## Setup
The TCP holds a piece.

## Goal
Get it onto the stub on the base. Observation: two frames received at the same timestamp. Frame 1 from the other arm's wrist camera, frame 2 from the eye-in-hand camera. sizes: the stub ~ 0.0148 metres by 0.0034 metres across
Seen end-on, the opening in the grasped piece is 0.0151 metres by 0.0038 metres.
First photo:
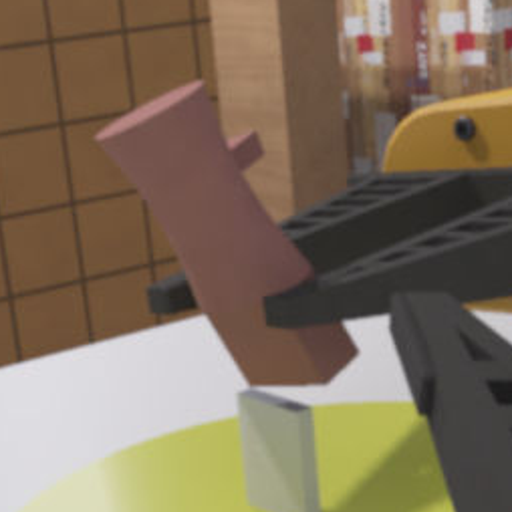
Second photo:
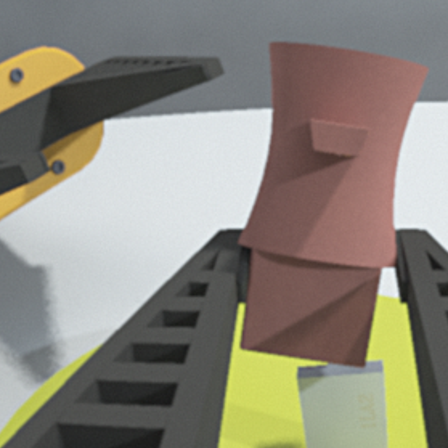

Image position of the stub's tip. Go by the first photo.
(273, 399)
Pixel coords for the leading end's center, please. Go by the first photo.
(303, 371)
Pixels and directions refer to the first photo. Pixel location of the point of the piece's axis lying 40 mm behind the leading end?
(175, 157)
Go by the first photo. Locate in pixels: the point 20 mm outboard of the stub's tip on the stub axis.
(262, 282)
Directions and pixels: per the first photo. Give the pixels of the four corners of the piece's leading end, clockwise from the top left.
(248, 388), (282, 356), (362, 352), (327, 387)
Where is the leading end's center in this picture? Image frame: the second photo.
(302, 352)
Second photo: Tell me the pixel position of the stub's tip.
(339, 369)
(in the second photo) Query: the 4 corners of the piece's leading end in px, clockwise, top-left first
(243, 335), (362, 353), (365, 369), (238, 350)
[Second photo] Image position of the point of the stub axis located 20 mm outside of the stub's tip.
(329, 267)
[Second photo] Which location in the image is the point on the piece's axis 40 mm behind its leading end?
(341, 106)
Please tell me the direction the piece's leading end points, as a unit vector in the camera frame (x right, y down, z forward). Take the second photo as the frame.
[-0.15, 0.98, 0.12]
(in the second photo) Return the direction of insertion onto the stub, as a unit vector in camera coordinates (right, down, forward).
[0.09, 0.88, 0.46]
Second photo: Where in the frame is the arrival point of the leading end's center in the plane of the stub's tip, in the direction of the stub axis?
(306, 378)
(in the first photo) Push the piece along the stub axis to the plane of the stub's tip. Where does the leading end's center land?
(306, 403)
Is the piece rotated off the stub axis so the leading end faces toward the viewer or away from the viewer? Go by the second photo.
toward
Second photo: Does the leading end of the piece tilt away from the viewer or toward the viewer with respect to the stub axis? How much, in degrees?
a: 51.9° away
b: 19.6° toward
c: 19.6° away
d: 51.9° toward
b
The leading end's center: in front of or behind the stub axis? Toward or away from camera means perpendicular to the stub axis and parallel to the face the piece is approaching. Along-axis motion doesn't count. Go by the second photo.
in front
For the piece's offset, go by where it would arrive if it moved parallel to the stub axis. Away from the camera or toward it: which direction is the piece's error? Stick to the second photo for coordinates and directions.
Toward the camera.
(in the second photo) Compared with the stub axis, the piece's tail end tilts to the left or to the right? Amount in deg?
right, 15.2°
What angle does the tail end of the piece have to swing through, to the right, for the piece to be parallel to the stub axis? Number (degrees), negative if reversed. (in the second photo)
-15.2
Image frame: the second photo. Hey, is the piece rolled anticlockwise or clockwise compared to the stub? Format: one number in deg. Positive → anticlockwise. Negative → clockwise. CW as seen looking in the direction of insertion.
-0.2
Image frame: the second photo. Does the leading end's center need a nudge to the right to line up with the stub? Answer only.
yes
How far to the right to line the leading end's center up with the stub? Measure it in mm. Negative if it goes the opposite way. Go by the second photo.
5.9
